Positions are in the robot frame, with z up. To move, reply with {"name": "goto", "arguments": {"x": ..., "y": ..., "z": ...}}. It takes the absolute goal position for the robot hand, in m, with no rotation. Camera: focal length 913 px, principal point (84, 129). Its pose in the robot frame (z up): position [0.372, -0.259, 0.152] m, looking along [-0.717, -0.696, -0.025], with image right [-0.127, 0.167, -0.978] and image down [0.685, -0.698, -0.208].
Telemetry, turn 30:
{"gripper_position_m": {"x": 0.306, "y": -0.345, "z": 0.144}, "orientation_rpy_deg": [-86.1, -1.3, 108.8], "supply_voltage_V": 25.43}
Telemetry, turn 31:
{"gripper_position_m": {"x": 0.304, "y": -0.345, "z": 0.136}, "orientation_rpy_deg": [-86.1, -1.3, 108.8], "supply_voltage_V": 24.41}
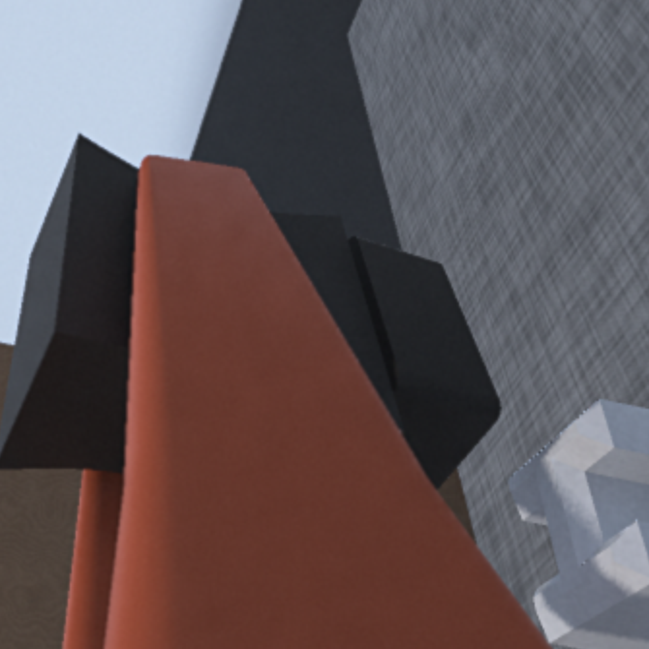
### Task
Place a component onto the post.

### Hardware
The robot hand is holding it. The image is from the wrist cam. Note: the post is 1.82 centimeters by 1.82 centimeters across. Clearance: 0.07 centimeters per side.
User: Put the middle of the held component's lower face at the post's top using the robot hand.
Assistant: {"name": "goto", "arguments": {"x": 0.316, "y": -0.344, "z": 0.123}}
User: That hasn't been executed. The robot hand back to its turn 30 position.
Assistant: {"name": "goto", "arguments": {"x": 0.306, "y": -0.345, "z": 0.144}}
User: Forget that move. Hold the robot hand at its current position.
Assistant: {"name": "goto", "arguments": {"x": 0.304, "y": -0.345, "z": 0.136}}
